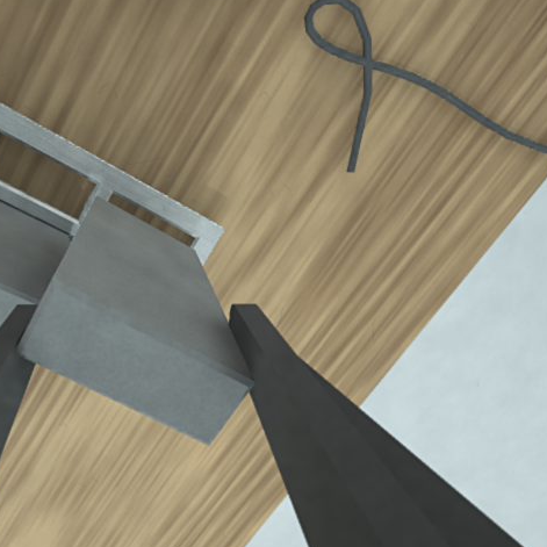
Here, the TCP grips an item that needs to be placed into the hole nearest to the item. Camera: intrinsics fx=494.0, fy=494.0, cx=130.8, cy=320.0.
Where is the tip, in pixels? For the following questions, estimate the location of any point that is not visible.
(136, 241)

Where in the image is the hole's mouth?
(146, 233)

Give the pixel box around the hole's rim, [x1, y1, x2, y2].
[94, 193, 196, 271]

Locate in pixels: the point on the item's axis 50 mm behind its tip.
(136, 282)

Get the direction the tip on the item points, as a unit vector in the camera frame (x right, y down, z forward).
[0.01, -0.37, 0.93]

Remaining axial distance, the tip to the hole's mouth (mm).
28 mm

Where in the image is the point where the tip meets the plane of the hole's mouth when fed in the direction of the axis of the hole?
(125, 224)

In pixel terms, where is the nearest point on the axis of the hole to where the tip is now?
(159, 252)

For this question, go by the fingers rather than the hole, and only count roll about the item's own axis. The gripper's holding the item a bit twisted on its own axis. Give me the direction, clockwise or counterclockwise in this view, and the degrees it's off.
Clockwise, 29°

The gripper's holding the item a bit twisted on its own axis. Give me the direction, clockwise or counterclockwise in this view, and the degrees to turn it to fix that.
Counterclockwise, 29°

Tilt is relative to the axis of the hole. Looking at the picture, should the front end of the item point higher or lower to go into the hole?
higher

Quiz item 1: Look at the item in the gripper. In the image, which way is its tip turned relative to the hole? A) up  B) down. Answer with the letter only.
B

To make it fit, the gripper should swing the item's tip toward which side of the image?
Left

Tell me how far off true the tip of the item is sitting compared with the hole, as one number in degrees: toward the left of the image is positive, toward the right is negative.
-9°

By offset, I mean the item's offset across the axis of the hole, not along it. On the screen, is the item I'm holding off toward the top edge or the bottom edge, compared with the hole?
top

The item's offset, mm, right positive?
-9 mm

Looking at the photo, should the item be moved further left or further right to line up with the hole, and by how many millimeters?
Further right, 9 mm

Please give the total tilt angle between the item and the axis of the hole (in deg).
9°
